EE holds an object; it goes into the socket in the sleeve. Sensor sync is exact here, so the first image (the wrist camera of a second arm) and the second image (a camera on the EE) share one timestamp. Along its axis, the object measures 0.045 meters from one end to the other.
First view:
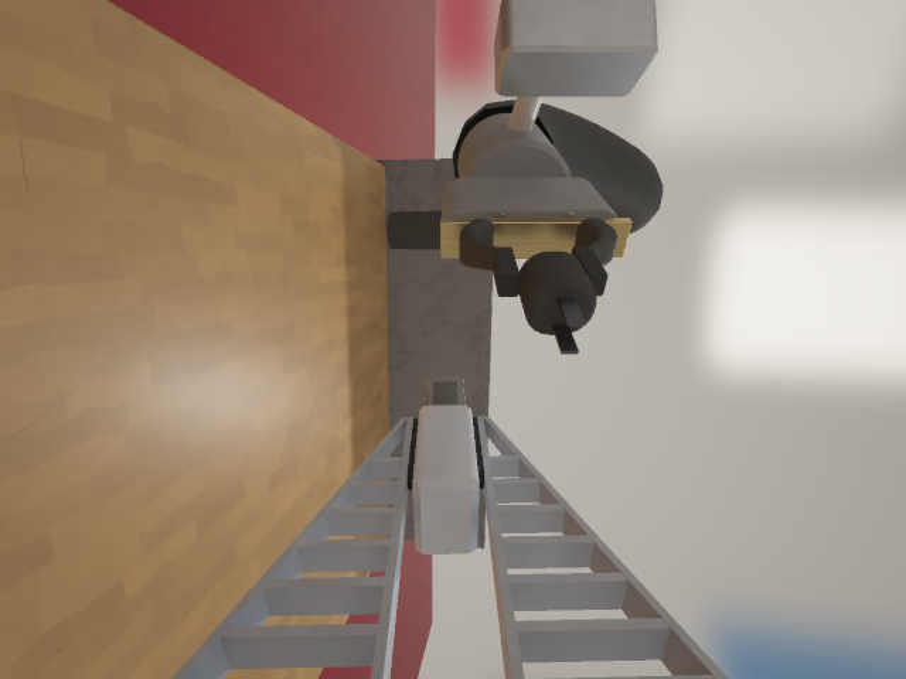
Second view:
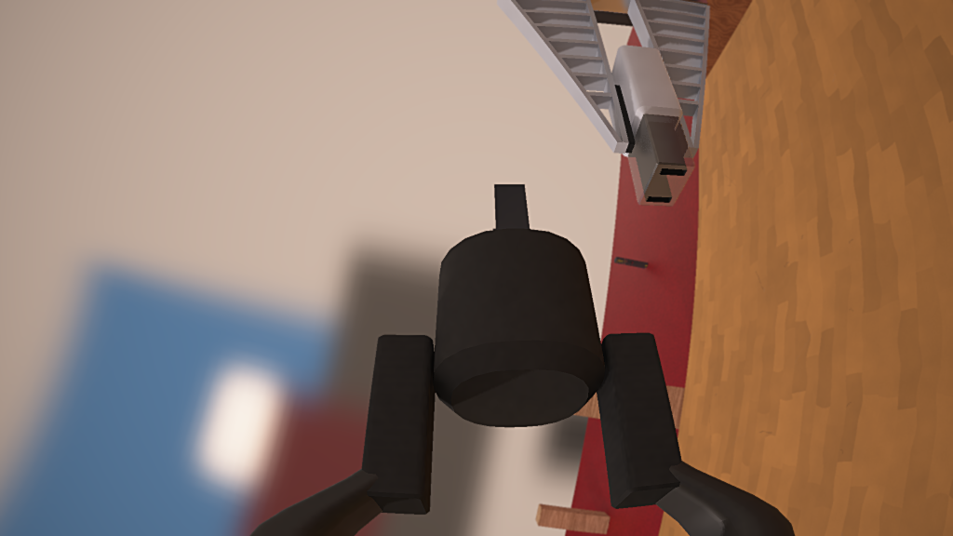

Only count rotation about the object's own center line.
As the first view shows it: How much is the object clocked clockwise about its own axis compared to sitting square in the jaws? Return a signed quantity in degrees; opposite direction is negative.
0
